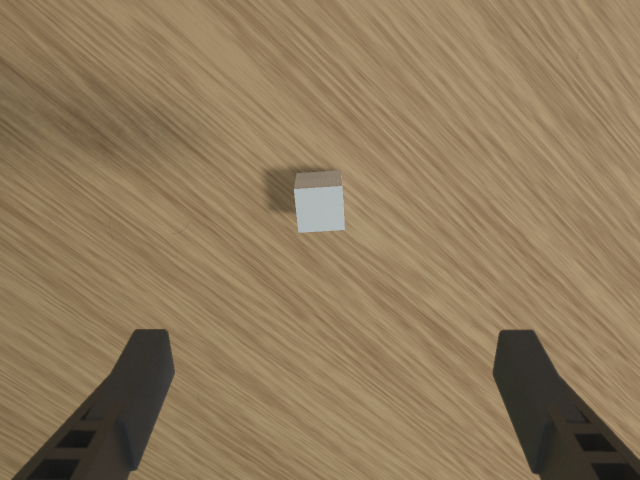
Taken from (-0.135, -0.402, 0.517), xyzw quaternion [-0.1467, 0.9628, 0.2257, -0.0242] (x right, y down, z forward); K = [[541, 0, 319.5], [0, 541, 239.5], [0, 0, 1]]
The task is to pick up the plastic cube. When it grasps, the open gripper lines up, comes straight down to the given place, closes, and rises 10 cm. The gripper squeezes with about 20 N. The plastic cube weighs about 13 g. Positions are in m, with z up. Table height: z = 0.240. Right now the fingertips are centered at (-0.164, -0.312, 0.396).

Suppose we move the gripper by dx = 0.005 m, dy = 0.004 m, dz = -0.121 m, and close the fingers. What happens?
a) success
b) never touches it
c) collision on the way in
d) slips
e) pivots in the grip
b

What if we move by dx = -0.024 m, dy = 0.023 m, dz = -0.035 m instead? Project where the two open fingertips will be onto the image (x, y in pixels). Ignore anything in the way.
(251, 355) and (501, 356)

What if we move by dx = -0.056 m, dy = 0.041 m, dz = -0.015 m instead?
(319, 455) and (579, 457)

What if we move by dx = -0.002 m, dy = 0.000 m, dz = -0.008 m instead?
(186, 336) and (494, 337)
